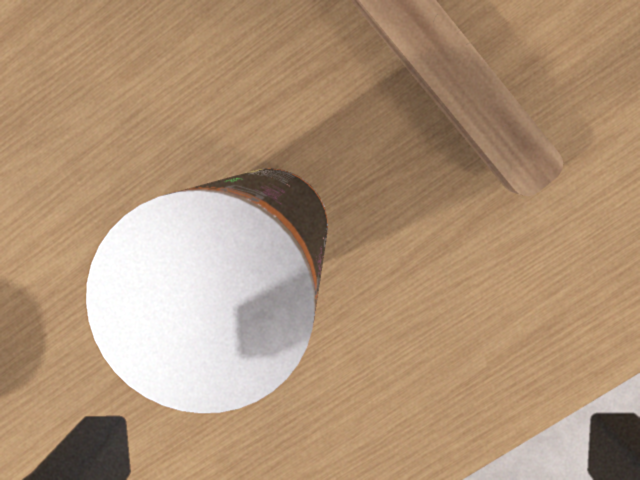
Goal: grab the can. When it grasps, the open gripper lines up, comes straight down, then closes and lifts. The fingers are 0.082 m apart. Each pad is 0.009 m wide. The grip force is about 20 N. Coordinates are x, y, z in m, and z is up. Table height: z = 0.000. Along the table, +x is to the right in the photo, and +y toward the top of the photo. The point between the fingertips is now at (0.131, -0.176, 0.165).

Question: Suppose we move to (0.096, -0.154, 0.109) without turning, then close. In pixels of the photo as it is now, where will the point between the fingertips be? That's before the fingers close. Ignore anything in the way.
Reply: (220, 262)

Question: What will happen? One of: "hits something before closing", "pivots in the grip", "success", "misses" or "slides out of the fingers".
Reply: success
